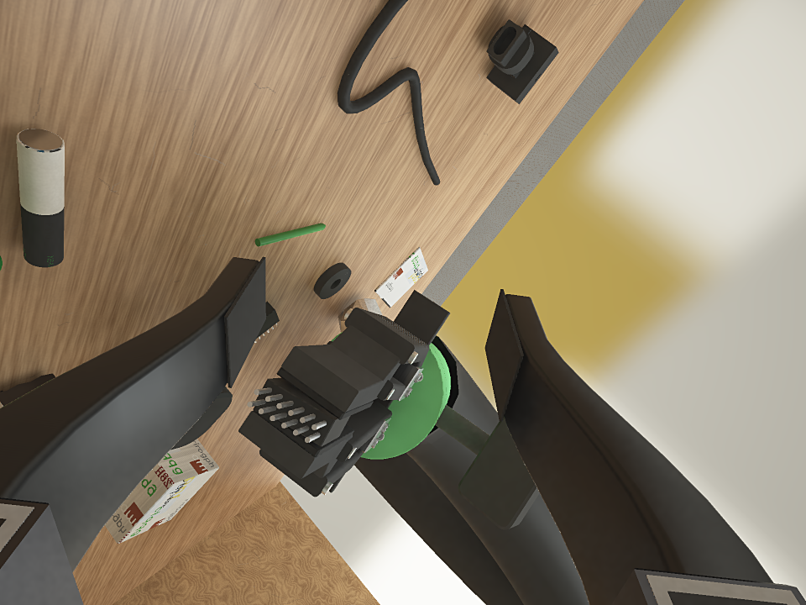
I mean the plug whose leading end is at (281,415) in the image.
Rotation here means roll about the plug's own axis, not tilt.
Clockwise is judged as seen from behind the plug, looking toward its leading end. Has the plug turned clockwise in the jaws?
yes
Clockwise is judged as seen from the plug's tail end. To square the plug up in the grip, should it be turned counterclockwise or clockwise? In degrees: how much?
5° counterclockwise
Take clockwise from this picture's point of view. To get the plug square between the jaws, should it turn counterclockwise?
no
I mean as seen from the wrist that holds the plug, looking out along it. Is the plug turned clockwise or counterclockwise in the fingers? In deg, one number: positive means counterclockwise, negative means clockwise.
-5
